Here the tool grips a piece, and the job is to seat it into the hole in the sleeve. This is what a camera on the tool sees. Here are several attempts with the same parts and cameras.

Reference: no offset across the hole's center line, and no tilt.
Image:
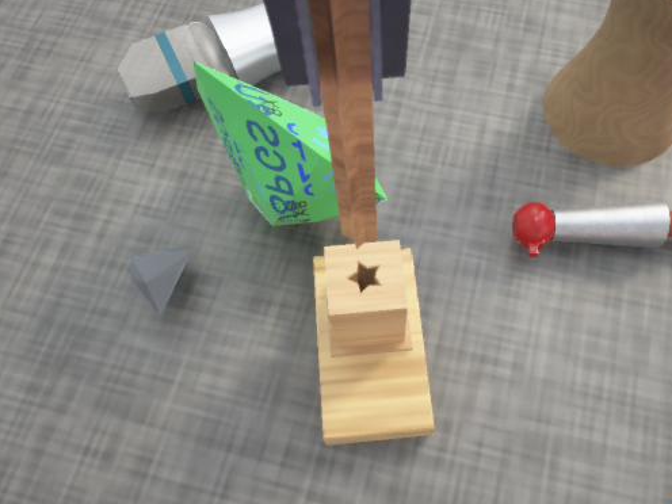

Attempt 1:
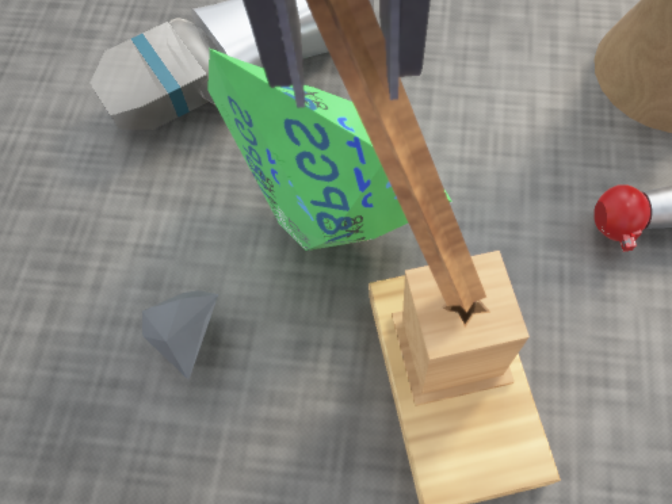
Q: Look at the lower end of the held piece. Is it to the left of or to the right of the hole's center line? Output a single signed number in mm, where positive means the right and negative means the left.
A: 0.0
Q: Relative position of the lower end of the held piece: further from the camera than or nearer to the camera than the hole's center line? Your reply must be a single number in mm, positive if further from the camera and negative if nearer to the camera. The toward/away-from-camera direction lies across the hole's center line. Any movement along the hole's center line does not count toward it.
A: 0.0
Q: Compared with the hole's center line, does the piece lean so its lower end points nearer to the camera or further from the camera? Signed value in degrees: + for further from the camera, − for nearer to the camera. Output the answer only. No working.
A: -16
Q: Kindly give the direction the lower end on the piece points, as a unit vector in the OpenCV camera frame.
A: [0.39, 0.67, 0.62]

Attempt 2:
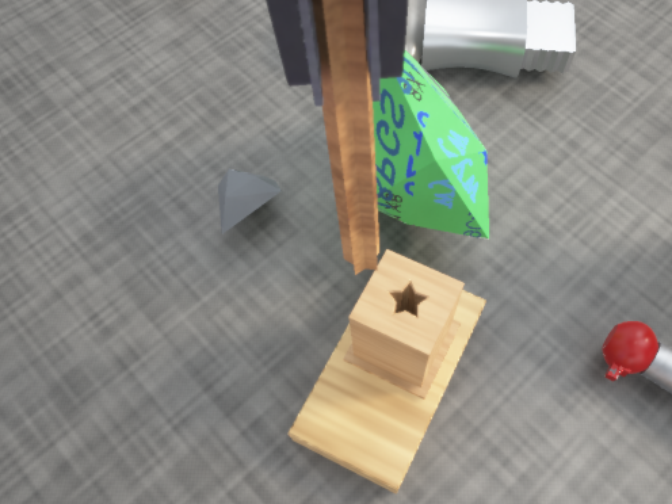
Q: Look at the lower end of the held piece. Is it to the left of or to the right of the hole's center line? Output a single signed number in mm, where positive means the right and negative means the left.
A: -9.3
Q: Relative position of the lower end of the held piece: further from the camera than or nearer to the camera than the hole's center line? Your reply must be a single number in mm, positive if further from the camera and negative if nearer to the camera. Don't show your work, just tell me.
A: 4.6
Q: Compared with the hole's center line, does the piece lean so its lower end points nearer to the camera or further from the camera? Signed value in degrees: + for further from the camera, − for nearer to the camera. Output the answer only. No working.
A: -7
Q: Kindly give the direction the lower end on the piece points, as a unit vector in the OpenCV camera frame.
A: [0.03, 0.49, 0.87]

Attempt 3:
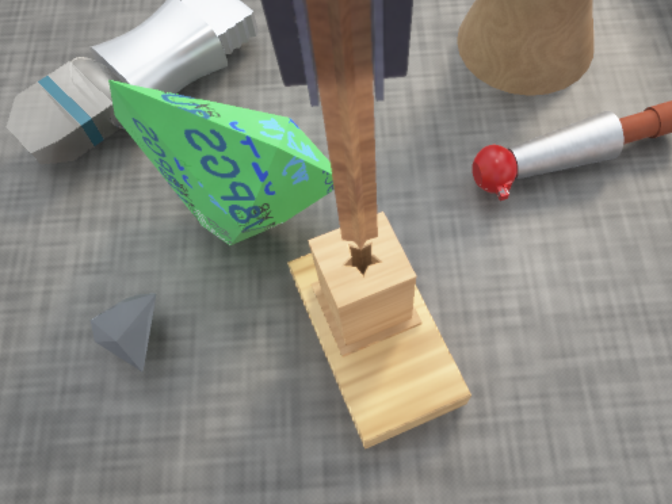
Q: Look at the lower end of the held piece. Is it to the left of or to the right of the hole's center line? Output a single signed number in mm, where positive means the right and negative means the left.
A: 0.1
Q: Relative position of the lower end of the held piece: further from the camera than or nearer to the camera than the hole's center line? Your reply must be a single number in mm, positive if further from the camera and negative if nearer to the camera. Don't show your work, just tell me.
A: 0.2
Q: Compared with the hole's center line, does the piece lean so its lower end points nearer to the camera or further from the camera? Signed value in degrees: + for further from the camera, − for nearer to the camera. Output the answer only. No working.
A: 1
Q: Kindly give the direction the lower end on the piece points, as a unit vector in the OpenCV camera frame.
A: [0.02, 0.36, 0.93]
